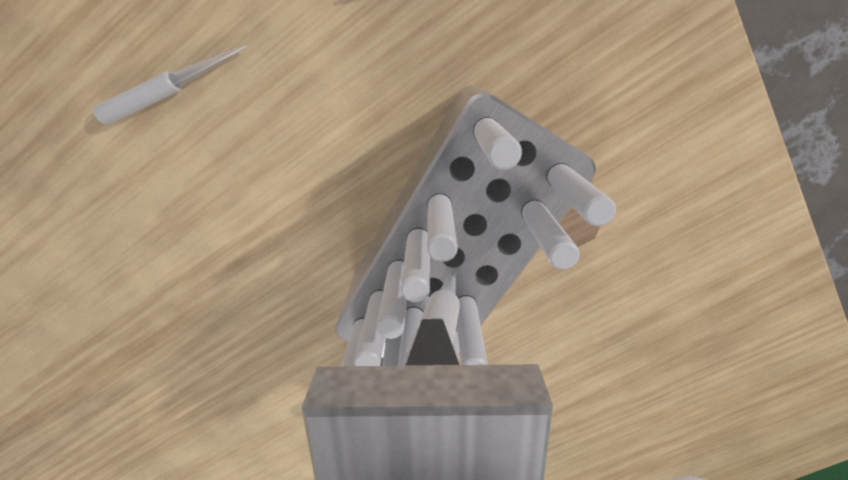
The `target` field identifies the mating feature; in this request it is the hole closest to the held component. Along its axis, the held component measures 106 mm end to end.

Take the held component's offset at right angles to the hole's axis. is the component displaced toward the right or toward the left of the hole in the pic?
toward the left

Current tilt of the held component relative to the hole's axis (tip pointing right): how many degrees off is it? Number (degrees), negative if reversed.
5.4

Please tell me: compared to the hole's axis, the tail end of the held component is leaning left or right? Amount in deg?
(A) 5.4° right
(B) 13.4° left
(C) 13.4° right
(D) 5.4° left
D

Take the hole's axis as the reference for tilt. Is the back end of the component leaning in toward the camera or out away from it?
toward
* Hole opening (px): (453, 257)
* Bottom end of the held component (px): (453, 273)
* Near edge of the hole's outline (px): (452, 246)
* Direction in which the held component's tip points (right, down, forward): [0.14, -0.16, 0.98]
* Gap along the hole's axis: 19 mm
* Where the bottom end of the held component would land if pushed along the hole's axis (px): (451, 257)
